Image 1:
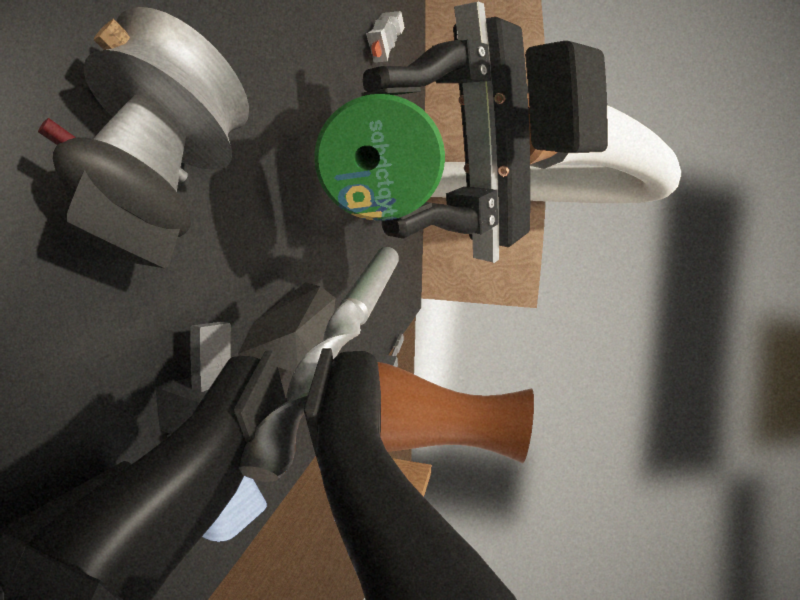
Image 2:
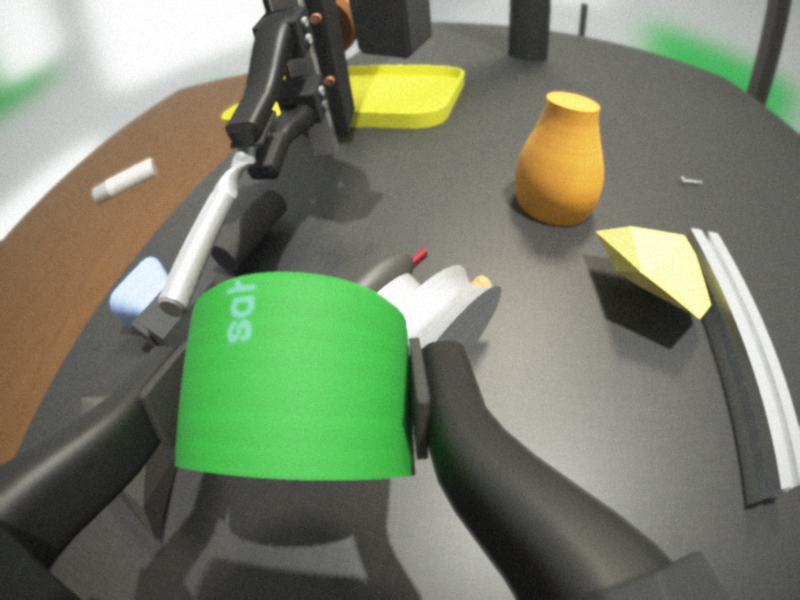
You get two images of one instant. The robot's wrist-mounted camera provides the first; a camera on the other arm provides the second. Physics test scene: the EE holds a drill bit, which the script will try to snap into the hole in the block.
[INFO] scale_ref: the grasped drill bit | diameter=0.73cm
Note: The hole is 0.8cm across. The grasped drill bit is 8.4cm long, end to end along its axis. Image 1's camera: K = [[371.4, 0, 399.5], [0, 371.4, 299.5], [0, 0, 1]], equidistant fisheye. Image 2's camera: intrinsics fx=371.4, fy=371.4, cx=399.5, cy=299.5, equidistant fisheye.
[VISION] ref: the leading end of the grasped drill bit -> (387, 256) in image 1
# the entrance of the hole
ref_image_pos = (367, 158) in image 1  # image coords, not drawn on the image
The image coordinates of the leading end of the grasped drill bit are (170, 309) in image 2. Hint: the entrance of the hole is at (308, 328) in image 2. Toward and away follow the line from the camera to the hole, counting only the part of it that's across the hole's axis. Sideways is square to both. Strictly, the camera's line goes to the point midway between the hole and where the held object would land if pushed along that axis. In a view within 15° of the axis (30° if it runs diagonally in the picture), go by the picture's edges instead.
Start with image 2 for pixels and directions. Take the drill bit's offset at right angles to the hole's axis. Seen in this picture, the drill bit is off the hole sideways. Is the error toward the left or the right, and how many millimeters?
Toward the left, 29.5 mm
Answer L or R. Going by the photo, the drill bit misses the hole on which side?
L
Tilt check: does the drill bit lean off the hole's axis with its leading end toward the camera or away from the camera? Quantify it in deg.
8.8 degrees toward
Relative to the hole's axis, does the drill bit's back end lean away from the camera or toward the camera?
Away
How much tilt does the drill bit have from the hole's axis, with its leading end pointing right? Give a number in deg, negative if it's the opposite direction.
-7.6
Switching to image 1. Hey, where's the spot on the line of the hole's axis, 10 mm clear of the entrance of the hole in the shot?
(364, 162)
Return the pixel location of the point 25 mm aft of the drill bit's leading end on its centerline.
(366, 290)
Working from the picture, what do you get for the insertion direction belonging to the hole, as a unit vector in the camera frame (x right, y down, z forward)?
[-0.01, -0.49, 0.87]
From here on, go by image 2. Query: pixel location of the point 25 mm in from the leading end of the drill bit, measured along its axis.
(206, 229)
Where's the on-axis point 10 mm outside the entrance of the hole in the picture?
(311, 283)
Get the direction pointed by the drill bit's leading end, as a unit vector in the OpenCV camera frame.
[-0.01, 0.80, -0.60]
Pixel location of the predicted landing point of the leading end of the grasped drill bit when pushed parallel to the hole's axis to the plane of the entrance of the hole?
(167, 326)
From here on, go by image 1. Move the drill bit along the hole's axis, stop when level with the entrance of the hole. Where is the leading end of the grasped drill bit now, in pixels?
(388, 252)
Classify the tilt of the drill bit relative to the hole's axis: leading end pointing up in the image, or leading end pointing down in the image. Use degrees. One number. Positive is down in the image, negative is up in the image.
1.7
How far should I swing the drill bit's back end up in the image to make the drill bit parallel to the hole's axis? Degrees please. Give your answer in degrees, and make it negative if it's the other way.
-1.7
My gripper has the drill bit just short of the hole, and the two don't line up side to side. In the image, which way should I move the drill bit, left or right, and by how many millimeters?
Left, 6.1 mm
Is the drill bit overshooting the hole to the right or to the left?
right
